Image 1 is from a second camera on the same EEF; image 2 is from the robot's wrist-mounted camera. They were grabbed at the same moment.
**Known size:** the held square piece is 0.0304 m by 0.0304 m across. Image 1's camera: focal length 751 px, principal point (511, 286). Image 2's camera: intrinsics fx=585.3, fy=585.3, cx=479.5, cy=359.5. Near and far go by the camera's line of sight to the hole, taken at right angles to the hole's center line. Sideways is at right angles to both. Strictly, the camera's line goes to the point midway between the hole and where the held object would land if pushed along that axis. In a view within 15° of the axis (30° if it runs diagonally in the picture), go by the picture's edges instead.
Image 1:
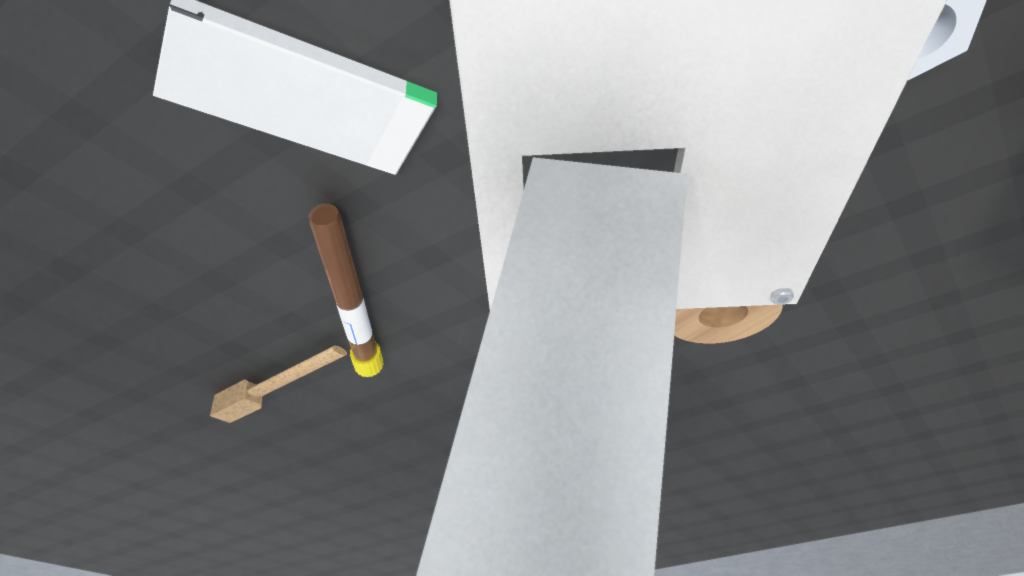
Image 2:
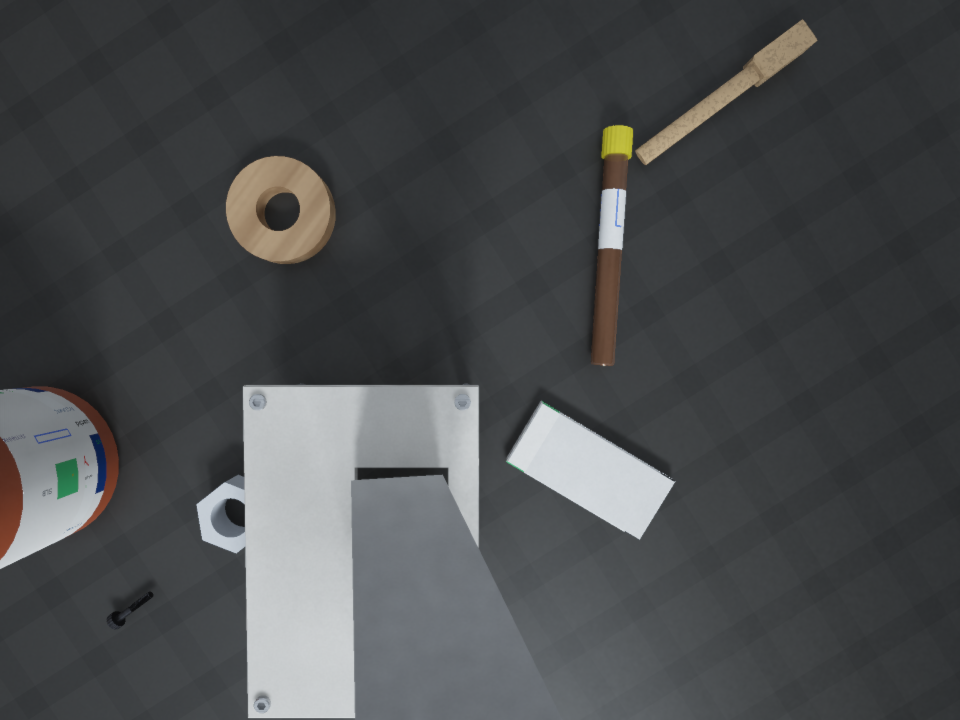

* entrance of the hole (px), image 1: (599, 204)
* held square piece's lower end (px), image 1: (604, 220)
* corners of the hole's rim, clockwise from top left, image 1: (521, 155), (685, 147), (665, 246), (526, 253)
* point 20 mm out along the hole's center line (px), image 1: (608, 280)
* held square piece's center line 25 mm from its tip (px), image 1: (588, 312)
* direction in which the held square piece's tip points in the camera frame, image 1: [0.20, -0.76, 0.62]
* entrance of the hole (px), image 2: (401, 514)
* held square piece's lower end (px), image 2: (397, 520)
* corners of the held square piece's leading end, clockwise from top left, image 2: (350, 480), (442, 474), (442, 559), (352, 567)
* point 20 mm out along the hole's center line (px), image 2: (393, 533)
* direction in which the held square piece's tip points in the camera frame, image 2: [-0.22, -0.13, 0.97]
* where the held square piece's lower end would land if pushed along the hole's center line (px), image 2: (399, 516)
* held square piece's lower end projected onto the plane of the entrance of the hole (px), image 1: (602, 202)
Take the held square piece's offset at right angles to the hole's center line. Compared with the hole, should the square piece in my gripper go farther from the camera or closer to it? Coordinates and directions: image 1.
It should go farther from the camera.
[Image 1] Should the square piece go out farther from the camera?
Yes
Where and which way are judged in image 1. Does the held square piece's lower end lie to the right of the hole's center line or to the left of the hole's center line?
right
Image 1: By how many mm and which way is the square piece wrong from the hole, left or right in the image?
0.7 mm right
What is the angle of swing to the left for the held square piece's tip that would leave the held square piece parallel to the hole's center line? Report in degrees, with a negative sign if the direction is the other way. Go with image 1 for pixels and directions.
12
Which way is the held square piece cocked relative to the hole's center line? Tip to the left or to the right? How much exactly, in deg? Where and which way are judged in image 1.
12° right
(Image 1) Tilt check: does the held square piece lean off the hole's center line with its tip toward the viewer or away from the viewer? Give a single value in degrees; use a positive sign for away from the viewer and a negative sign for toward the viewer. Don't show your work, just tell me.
7
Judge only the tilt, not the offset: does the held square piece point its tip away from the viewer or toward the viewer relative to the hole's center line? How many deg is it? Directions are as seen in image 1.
7° away
